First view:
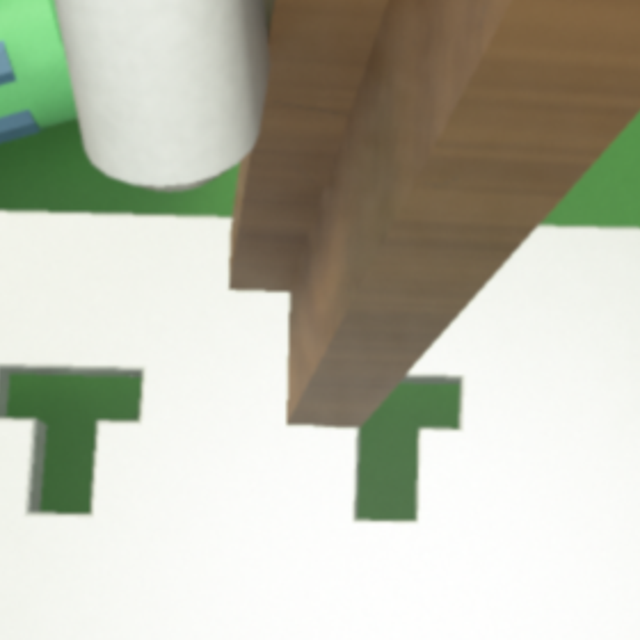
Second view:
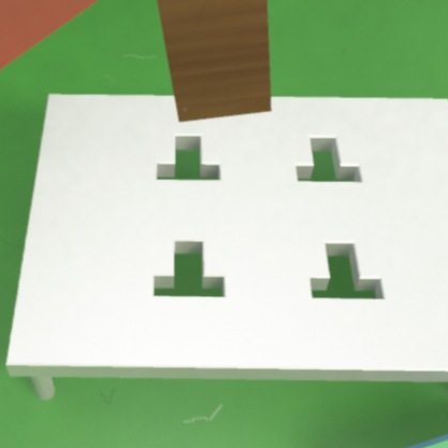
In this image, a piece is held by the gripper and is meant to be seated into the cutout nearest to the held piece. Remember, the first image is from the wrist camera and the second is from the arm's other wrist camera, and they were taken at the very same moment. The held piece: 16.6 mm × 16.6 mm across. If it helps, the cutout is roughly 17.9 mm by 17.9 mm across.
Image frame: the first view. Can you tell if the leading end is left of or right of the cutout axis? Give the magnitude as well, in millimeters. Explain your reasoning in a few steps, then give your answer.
Leading end at (324, 331), cutout at (388, 447)
Gap along the axis ≈ 60.2 mm
Pushed straight in, it lands at (353, 418)
Its miss has a component of 35.3 px left
Scale that way ≈ 8.09 px/mm
Offset = 35.3 / 8.09 = 4.4 mm
Final answer: Left, 4.4 mm
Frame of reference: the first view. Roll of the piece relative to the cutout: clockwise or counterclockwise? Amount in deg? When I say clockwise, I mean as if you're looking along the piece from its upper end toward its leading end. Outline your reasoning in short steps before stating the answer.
Across its leading end, its midline runs from (233, 328) to (413, 334)
Matched to the cutout, that would run from (233, 326) to (413, 336)
So it's rolled about 1° counterclockwise
Final answer: Counterclockwise, 1 deg
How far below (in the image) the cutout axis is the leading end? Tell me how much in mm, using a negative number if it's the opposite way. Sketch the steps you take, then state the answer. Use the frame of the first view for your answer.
Leading end at (324, 331), cutout at (388, 447)
Gap along the axis ≈ 60.2 mm
Pushed straight in, it lands at (353, 418)
Its miss has a component of 28.9 px up in the image
Scale that way ≈ 8.06 px/mm
Offset = 28.9 / 8.06 = 3.6 mm
Final answer: -3.6
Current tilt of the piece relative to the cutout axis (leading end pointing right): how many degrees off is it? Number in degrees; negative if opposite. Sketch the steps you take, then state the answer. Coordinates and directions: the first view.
Leading end at (324, 331)
50 mm back along its center line: (410, 157)
If it were straight, that would be at (269, 166)
The difference has a component of 140.1 px right
At about 18.32 px/mm, that's 140.1 / 18.32 = 7.6 mm
Its upper end leans asin(7.6 / 50) = 9° that way, so its leading end points left
Final answer: -9
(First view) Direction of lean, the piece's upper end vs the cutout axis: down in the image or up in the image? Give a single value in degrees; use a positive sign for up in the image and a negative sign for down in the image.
+1
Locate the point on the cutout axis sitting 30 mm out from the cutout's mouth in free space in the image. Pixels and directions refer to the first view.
(382, 417)
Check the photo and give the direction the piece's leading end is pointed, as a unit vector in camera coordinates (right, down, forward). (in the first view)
[-0.18, 0.23, 0.96]
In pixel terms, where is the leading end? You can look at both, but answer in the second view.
(222, 88)
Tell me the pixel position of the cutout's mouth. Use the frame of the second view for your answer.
(188, 267)
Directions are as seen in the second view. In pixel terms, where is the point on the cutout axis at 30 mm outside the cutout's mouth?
(192, 186)
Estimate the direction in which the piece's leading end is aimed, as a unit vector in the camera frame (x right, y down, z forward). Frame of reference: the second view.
[0.15, 0.55, 0.82]
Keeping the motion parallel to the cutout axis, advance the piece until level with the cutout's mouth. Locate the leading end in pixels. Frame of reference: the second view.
(206, 278)
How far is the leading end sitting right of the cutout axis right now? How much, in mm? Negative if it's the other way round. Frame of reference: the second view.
+4.7
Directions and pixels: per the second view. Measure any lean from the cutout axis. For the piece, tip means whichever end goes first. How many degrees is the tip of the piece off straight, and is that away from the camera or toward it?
2°, away from the camera
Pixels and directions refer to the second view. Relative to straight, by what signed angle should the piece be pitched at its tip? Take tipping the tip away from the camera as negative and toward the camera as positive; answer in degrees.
+2°
